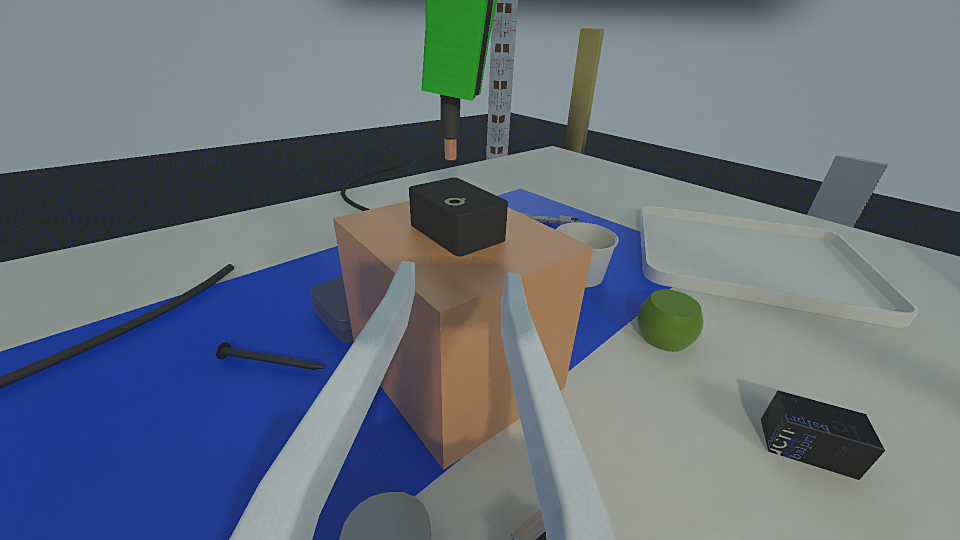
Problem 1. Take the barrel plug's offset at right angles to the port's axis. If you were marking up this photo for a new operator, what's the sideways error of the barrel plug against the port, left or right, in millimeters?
Left, 2.0 mm
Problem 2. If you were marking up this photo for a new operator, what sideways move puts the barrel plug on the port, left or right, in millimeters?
Right, 2.0 mm
